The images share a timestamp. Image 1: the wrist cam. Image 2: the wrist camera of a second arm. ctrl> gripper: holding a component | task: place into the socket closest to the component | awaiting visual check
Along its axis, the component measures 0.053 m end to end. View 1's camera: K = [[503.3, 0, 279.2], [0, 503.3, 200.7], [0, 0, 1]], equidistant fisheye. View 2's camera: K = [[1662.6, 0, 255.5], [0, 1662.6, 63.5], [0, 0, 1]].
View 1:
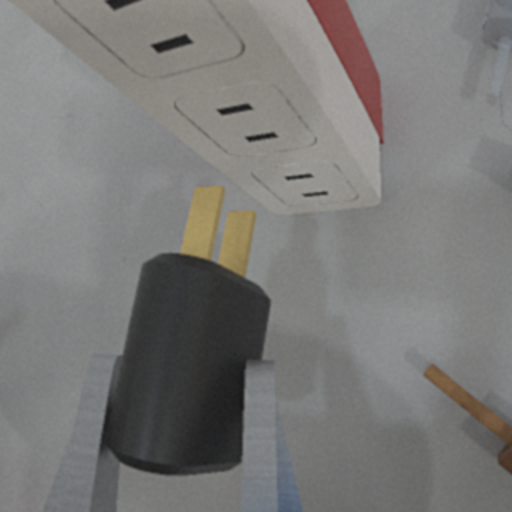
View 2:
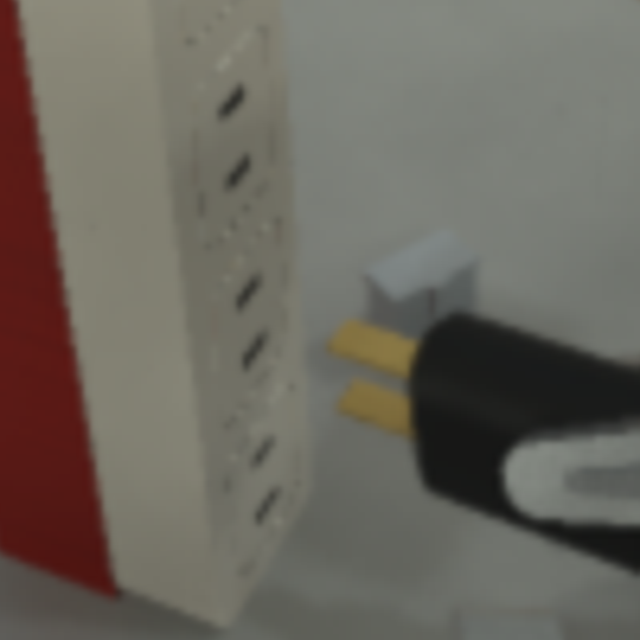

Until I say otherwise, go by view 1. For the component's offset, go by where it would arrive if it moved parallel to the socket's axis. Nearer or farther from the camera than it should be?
farther

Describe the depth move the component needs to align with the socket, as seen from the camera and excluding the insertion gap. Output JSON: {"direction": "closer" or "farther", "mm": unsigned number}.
{"direction": "closer", "mm": 1.4}

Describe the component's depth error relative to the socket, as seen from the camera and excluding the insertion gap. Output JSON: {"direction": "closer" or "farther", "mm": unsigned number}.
{"direction": "farther", "mm": 1.4}

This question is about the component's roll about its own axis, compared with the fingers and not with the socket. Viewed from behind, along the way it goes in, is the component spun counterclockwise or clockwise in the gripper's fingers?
counterclockwise

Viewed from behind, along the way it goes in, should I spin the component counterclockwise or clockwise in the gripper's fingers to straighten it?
clockwise

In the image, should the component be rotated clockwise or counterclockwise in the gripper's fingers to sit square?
clockwise

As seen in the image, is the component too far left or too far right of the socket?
Too far left

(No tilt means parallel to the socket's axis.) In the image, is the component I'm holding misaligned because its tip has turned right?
Yes

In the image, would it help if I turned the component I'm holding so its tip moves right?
No

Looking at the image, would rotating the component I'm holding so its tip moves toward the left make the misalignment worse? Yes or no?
No
